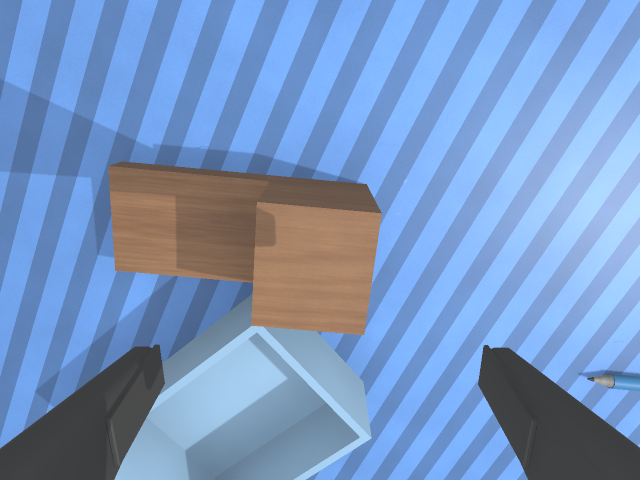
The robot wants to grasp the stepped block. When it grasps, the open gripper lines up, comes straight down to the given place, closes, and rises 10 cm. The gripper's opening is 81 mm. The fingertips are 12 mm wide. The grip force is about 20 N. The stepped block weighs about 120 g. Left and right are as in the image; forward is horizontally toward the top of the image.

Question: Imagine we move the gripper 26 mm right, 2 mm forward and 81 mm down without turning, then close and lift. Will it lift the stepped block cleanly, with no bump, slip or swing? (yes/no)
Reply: no
